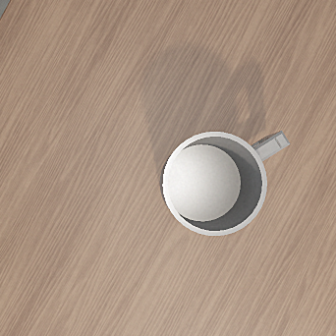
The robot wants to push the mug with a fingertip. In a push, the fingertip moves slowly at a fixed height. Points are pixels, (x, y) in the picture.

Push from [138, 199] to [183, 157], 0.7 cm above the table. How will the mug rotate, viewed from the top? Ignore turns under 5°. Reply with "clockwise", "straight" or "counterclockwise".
clockwise
